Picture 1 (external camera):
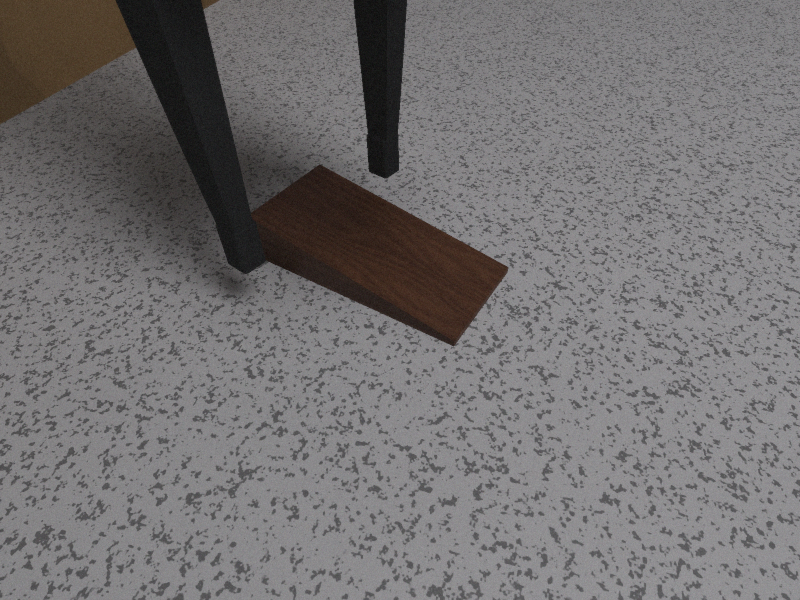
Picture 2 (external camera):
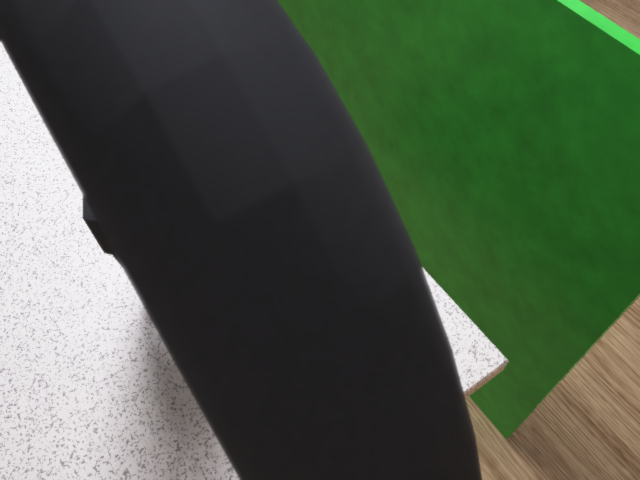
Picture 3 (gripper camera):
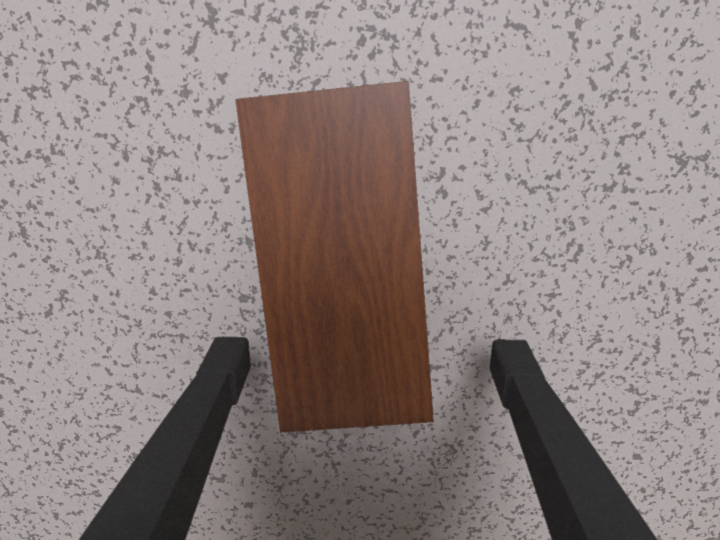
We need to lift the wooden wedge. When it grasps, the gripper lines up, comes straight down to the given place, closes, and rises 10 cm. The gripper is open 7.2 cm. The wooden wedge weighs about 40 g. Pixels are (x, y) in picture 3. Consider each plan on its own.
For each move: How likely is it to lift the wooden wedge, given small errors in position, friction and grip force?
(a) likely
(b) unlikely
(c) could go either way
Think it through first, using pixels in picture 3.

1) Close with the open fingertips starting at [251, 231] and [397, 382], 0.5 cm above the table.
Way in: a finger hits the wooden wedge at [389, 423].
Answer: b

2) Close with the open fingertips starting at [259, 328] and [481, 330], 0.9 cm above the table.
Way in: clear.
The fingers overlap it by 0.9 cm from their tips.
Width at the pads: 5.0 cm
Once gripped, the pads press on it about 5° from head-on.
Weight: about 40 g
Center of mass: [345, 301], 0.9 cm horizontally from the middle of where it's gripped
The pads can hold that.
Answer: a

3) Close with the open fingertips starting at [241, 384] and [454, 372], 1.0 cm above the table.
Way in: clear.
The fingers overlap it by 1.2 cm from their tips.
Width at the pads: 4.9 cm
Once gripped, the pads press on it head-on.
Weight: about 40 g
Center of mass: [345, 301], 2.8 cm horizontally from the middle of where it's gripped
The pads can hold that.
Answer: a
